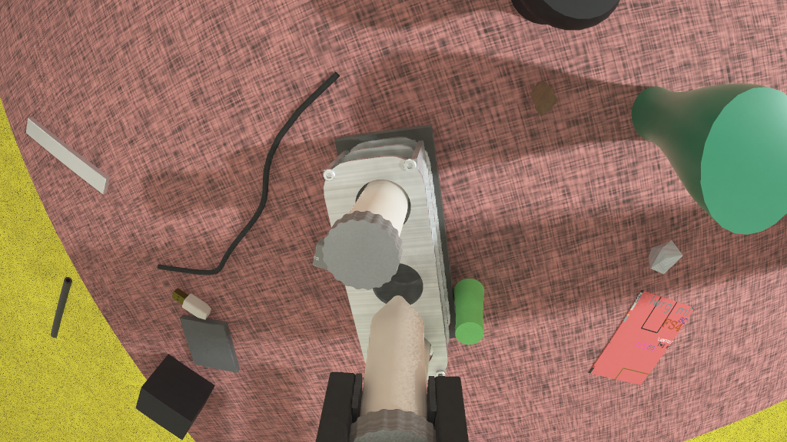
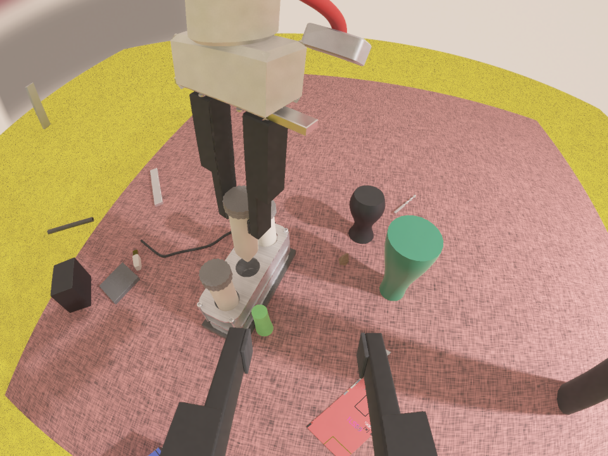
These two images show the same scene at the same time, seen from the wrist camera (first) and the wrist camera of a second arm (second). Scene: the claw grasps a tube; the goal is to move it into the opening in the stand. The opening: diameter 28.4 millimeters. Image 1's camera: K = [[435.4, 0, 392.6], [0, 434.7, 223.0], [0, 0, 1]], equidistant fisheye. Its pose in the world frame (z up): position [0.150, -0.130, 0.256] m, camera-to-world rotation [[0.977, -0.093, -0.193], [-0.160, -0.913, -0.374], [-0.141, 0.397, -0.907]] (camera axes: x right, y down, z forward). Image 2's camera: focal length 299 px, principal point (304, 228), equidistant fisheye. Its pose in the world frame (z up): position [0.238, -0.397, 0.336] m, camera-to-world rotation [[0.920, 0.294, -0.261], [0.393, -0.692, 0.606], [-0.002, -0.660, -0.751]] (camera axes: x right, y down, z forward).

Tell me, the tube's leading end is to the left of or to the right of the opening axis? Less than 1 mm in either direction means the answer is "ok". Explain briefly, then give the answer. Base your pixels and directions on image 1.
Tip at (398, 300), opening at (397, 285)
Gap along the axis ≈ 15.7 mm
Pushed straight in, it lands at (401, 284)
Its miss has a component of 4.3 px to the right
Scale that way ≈ 1.83 px/mm
Offset = 4.3 / 1.83 = 2.3 mm
Answer: right
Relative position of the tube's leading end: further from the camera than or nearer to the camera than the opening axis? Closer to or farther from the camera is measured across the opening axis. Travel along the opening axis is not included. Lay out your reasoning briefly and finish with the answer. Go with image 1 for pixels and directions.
Image 1: tip at (398, 300), opening at (397, 285)
Image 2: tip at (247, 259), opening at (247, 266)
Let g be the gap along the axis, d the offset away from image 1's camera, and s the offset to the right in image 1
s ≈ 2.3 mm
In image 1 it looks 7.3 mm out along the axis: 0.54 g + 0.84 d - 0.01 s = 7.3
In image 2 it looks 7.8 mm out along the axis: 0.58 g - 0.37 d - 0.73 s = 7.8
Solving: g = 15.5 mm, d = -1.3 mm
Answer: nearer
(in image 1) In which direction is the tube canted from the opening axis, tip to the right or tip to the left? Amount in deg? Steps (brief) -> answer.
Tip at (398, 300)
50 mm back along its center line: (395, 366)
If it were straight, that would be at (382, 365)
The difference has a component of 13.0 px to the right
At about 2.39 px/mm, that's 13.0 / 2.39 = 5.4 mm
Its back end leans asin(5.4 / 50) = 6° that way, so its tip points to the left
Answer: 6° left
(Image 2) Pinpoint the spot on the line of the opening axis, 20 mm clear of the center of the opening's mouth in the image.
(244, 256)
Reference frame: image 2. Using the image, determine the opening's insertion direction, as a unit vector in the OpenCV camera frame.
[0.00, 0.66, 0.75]
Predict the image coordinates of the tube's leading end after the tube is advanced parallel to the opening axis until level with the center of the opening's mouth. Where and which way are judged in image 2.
(249, 267)
